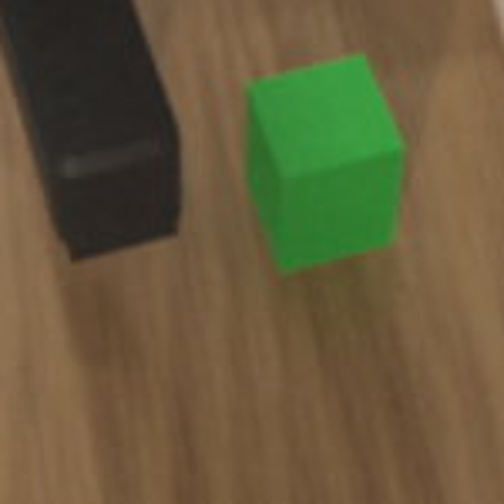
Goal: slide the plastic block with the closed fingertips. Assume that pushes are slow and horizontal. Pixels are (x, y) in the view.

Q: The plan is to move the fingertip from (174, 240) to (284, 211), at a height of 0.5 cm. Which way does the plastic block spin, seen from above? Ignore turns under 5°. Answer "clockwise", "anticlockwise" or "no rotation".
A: no rotation
